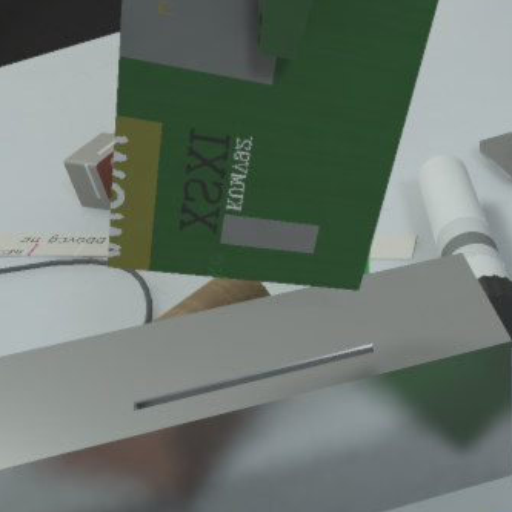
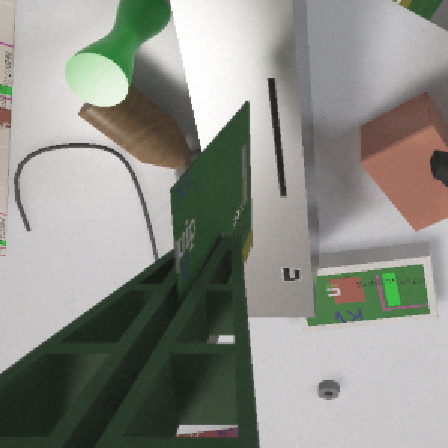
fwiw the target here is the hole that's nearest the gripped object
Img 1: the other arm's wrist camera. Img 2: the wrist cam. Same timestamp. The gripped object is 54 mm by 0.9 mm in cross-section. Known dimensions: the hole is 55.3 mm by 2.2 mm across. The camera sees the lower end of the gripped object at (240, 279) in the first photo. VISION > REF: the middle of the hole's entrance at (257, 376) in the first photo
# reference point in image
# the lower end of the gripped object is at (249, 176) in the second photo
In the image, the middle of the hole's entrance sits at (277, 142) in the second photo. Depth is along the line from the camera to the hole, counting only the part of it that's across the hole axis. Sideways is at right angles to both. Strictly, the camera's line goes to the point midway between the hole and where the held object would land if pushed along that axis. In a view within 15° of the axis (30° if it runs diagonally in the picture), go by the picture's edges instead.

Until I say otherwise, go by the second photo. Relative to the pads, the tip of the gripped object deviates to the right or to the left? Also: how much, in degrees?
1° left

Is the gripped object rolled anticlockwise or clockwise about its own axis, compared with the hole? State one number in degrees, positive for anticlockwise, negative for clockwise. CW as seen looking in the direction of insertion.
-2

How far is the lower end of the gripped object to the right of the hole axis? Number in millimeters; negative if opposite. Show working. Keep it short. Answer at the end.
Tip at (249, 176), hole at (277, 142)
Gap along the axis ≈ 22.7 mm
Pushed straight in, it lands at (258, 137)
Its miss has a component of 20.0 px to the left
Scale that way ≈ 2.64 px/mm
Offset = 20.0 / 2.64 = 7.6 mm
Answer: -7.6

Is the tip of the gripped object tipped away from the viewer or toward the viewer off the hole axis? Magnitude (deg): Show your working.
If it were straight, the gripped object would be seen about 41° from end-on
It's seen about 21° from end-on
Its tail end leans 41 - 21 = 20° toward the viewer, so its tip points away from the viewer
Answer: 20° away

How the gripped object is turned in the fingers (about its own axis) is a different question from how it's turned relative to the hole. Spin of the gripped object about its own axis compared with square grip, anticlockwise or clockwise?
clockwise

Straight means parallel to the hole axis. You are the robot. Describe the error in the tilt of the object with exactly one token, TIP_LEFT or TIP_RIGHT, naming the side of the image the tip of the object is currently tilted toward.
TIP_RIGHT
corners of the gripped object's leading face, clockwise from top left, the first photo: (114, 266), (352, 288), (353, 290), (114, 268)
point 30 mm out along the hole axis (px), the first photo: (225, 273)
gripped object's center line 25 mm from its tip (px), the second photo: (236, 202)
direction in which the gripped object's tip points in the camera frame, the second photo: [-0.01, -0.31, 0.95]
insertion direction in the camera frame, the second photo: [0.00, -0.63, 0.78]
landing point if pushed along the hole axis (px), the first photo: (262, 354)
